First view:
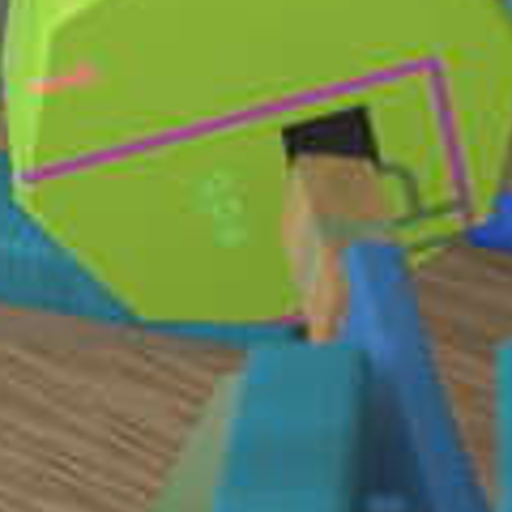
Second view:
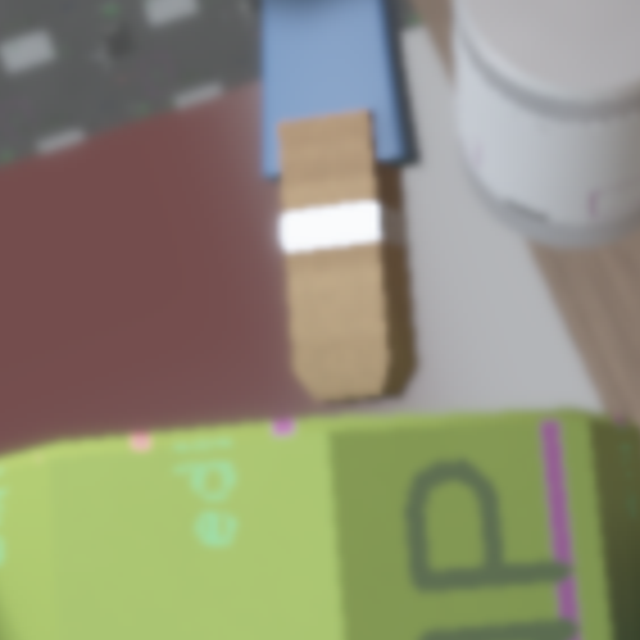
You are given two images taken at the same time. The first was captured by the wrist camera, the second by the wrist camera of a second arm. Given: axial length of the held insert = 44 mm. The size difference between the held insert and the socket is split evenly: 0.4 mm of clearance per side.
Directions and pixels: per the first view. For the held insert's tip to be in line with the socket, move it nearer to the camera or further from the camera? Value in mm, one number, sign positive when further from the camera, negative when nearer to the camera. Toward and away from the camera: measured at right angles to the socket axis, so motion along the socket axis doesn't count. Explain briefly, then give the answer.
The first view: tip at [321, 178], socket at [331, 150]
The second view: tip at [359, 399], socket at [353, 441]
Let g be the gap along the axis, d the offset away from the first view's camera, and s the offset to the right in the first view
s ≈ -1.4 mm
In the first view it looks 1.7 mm out along the axis: 0.6 g + 0.8 d + 0.01 s = 1.7
In the second view it looks 2.4 mm out along the axis: 1.0 g - 0.01 d - 0.06 s = 2.4
Solving: g = 2.3 mm, d = 0.4 mm
Final answer: -0.4
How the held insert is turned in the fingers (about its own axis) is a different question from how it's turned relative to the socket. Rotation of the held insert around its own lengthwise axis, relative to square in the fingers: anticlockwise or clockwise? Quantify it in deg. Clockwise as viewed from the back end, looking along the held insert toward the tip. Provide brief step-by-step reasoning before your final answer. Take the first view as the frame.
Across its tip, its midline runs from [295, 177] to [348, 180]
Square in the fingers, that would run from [294, 183] to [348, 173]
So it's rolled about 17° clockwise
Final answer: 17° clockwise
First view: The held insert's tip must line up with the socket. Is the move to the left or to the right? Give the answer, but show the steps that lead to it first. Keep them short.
Tip at [321, 178], socket at [331, 150]
Gap along the axis ≈ 2.3 mm
Pushed straight in, it lands at [316, 160]
Its miss has a component of 18.2 px to the left
Scale that way ≈ 13.27 px/mm
Offset = 18.2 / 13.27 = 1.4 mm
Final answer: right
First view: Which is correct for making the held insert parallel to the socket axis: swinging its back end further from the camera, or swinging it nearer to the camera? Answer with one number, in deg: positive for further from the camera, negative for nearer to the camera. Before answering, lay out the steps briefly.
Tip at [321, 178]
30 mm back along its center line: [413, 461]
If it were straight, that would be at [409, 460]
The difference has a component of 2.1 px further from the camera
At about 11.7 px/mm, that's 2.1 / 11.7 = 0.2 mm
Its back end leans asin(0.2 / 30) = 0° that way
Final answer: 0
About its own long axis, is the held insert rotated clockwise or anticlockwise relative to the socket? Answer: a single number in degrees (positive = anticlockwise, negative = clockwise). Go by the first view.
-24
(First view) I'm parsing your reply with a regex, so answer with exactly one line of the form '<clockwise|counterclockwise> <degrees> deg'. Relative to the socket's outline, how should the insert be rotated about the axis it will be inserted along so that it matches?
counterclockwise 24 deg
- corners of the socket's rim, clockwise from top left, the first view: [278, 127], [366, 102], [383, 172], [297, 197]
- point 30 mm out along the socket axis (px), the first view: [420, 422]
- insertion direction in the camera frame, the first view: [-0.21, -0.46, 0.86]
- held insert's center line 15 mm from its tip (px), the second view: [341, 155]
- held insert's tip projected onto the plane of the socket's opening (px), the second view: [363, 439]
